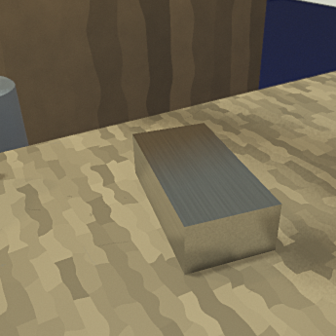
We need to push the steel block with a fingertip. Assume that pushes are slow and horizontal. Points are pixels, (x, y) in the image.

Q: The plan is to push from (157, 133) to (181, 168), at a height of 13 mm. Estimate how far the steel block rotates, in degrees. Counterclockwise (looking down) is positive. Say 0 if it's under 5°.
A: 0
